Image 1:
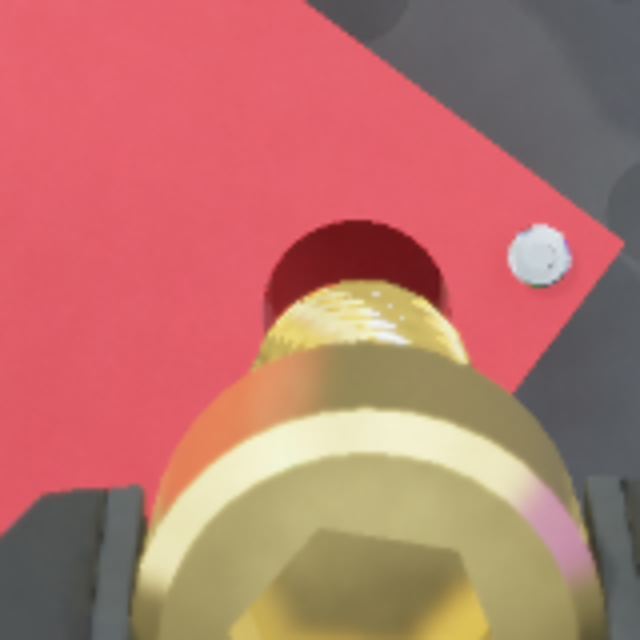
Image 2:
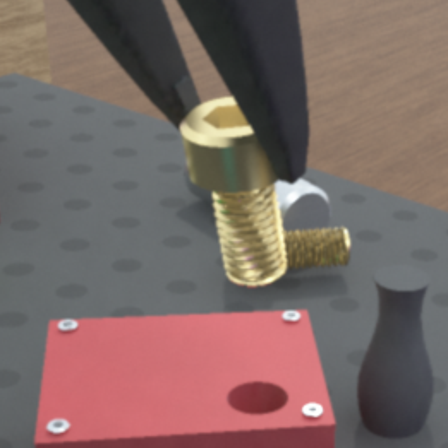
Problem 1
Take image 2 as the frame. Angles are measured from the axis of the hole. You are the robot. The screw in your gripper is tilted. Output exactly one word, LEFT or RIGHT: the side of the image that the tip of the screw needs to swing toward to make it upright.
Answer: LEFT
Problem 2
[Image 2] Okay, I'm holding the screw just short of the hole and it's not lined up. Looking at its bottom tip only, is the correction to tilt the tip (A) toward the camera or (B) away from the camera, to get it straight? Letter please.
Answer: A
